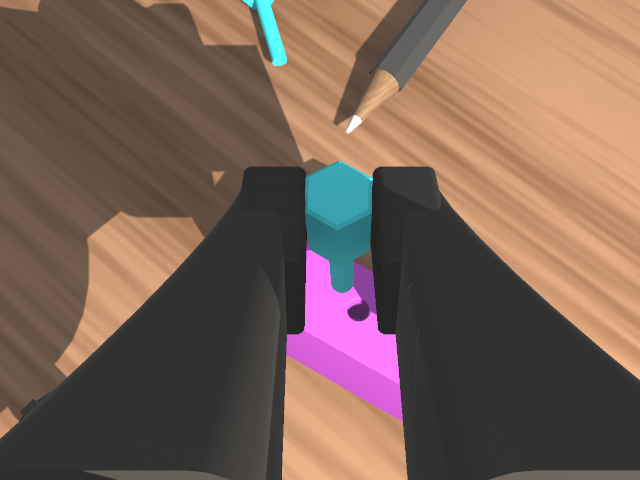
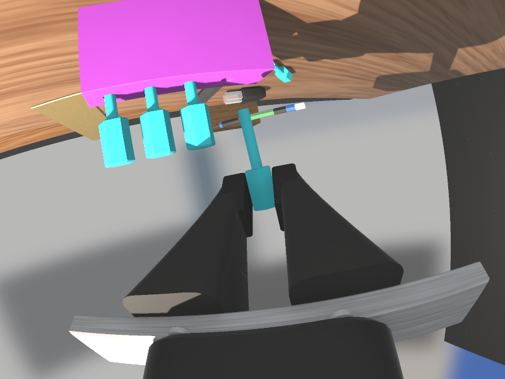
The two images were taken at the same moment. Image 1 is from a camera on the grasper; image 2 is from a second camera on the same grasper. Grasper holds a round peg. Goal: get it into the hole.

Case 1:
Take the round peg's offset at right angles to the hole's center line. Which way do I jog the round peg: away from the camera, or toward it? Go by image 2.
toward
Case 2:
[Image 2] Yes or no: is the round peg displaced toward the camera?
No
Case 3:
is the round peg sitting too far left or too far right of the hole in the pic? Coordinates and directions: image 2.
too far right
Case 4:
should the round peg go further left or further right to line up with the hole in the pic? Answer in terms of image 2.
further left
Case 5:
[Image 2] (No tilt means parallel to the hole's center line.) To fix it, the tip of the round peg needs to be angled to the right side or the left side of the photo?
It needs to be angled to the right side.
